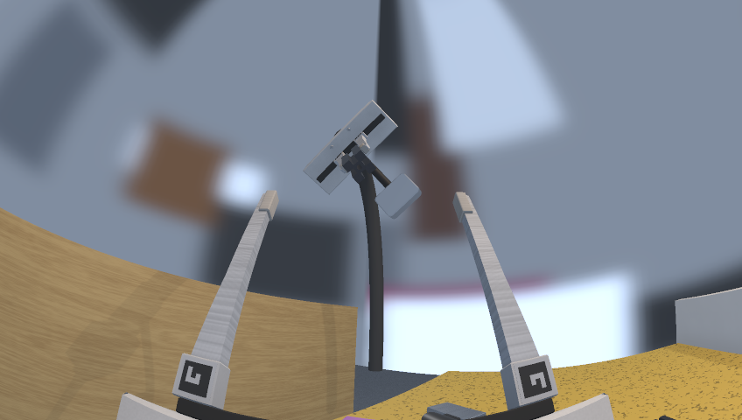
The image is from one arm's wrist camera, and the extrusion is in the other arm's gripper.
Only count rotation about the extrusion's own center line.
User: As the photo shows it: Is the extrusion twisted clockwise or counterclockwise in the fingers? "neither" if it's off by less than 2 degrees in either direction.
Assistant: Clockwise
